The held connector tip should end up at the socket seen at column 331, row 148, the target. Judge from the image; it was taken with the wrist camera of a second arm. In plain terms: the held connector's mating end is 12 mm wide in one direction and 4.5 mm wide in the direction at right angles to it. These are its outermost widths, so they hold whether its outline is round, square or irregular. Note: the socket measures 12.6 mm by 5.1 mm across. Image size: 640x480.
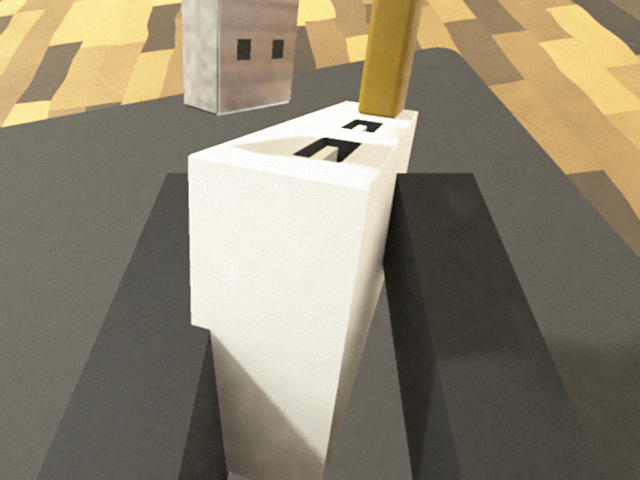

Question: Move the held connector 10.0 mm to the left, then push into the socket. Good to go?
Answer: No. That move goes the wrong way. Swing the held connector's tail end 5.2° away from the viewer, pivoting on its tip. Roll it 14.8° anticlockwise, as seen from its tail end. Move the held connector 10.0 mm to the right. Then push it straight in.
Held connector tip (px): (241, 104)
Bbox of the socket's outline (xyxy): [290, 136, 363, 163]
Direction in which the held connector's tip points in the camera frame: [-0.13, 0.86, 0.49]
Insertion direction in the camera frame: [-0.11, 0.91, 0.41]
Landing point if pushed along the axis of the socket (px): (240, 139)
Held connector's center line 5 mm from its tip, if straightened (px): (243, 52)
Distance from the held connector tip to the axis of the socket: 10.0 mm
